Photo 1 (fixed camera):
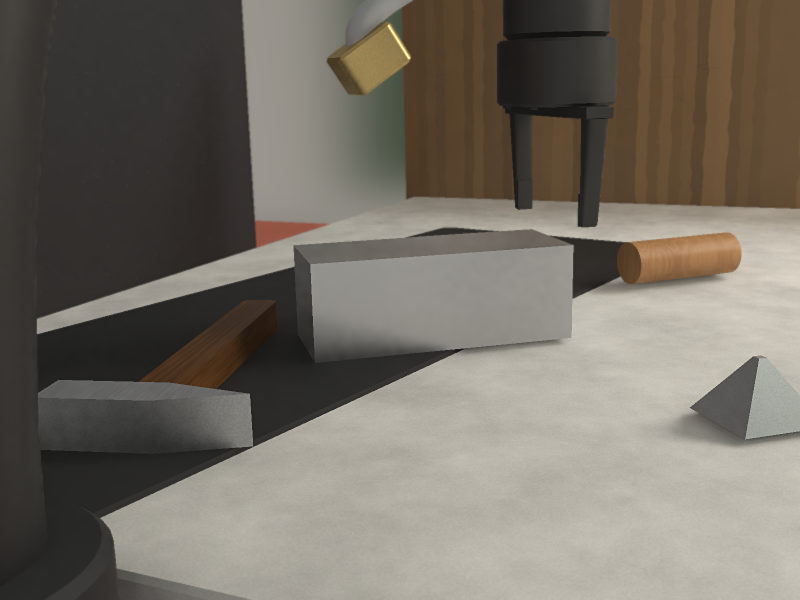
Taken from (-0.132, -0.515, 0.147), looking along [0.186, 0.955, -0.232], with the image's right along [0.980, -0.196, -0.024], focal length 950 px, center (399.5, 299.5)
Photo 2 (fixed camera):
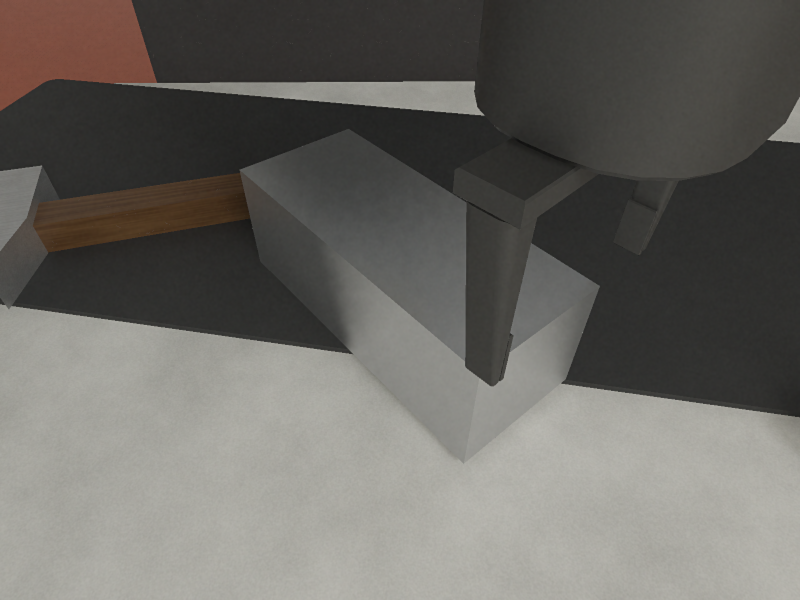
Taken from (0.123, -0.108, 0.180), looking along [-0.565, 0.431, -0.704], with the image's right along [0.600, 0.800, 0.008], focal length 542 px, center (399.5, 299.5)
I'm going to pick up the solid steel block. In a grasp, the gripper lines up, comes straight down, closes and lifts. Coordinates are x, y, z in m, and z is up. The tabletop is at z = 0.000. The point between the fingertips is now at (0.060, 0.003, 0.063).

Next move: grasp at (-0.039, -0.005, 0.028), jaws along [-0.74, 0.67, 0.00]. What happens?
A finger hits the solid steel block on the way in.
